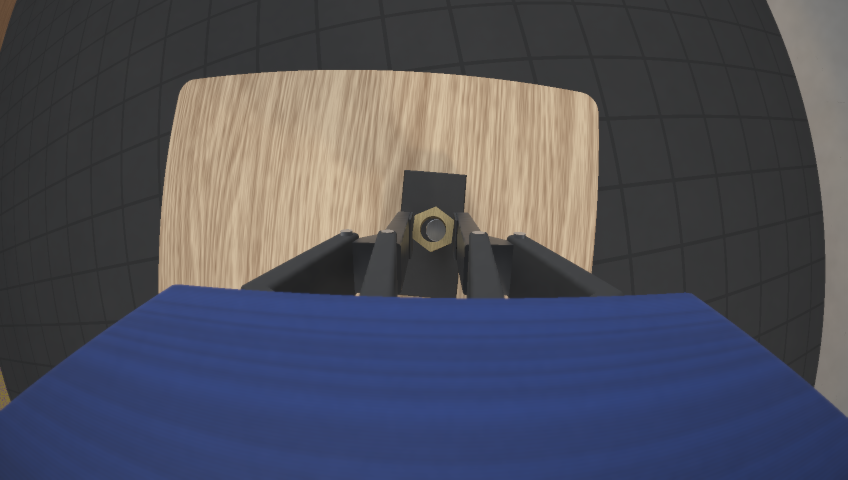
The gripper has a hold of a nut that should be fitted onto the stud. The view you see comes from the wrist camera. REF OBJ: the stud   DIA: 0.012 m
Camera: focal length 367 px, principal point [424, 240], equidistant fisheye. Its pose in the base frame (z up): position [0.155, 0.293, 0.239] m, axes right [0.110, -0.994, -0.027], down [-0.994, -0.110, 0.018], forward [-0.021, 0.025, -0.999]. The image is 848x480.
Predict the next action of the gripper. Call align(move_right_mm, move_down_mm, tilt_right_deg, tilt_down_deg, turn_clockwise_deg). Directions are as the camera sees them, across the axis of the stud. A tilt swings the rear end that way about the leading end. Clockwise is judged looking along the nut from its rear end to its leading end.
align(2.0, -0.1, 0, 4, 0)
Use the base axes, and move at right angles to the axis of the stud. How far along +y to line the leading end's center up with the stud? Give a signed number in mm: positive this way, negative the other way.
-2
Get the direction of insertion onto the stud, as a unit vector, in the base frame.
[0.00, 0.00, -1.00]
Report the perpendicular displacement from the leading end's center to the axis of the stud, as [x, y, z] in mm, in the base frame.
[0.3, -1.9, 0.0]
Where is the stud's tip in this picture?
[437, 230]
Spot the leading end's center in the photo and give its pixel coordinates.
[433, 230]
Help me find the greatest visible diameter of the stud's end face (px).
22 px
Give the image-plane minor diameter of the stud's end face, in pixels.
22 px
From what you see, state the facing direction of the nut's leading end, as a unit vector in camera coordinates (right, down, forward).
[0.03, 0.04, 1.00]
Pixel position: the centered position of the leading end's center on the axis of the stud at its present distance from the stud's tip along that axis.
[437, 230]
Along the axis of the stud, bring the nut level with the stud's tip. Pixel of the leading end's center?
[433, 230]
